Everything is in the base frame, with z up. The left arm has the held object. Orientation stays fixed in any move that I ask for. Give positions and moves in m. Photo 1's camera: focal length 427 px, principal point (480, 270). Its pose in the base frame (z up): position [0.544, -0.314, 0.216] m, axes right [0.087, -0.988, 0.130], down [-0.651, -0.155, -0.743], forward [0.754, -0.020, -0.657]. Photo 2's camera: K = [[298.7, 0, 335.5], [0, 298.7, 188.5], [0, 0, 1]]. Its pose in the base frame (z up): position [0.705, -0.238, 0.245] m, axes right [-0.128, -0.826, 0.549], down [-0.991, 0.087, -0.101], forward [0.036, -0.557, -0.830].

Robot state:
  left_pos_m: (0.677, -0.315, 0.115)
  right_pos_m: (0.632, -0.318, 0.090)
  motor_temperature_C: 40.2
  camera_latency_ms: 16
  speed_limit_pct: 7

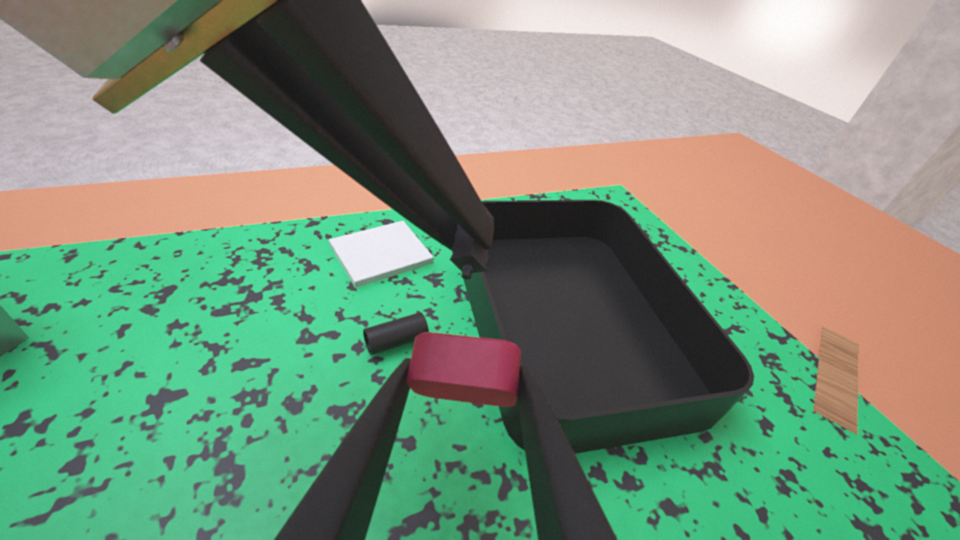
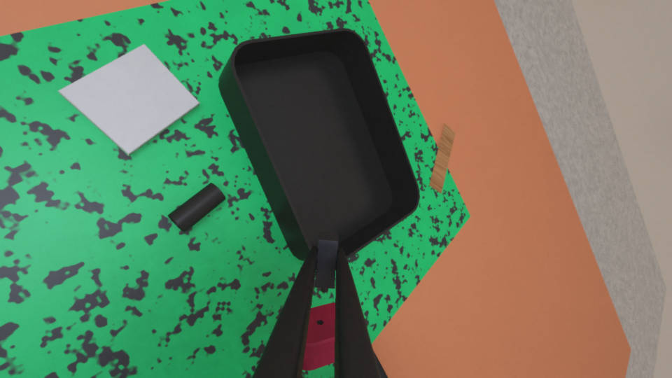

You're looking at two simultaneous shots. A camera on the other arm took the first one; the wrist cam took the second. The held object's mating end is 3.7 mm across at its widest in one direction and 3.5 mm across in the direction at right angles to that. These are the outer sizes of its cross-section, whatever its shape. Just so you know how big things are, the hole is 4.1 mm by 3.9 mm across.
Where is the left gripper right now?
(0.677, -0.315, 0.115)
